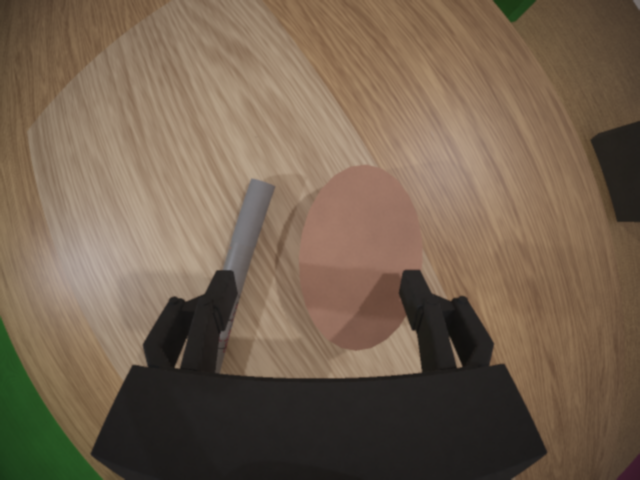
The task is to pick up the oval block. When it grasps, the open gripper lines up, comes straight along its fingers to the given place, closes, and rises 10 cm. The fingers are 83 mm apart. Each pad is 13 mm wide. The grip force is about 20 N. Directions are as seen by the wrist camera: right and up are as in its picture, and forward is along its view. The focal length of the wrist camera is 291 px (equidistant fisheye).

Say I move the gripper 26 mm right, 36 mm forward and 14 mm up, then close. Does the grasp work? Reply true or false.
true
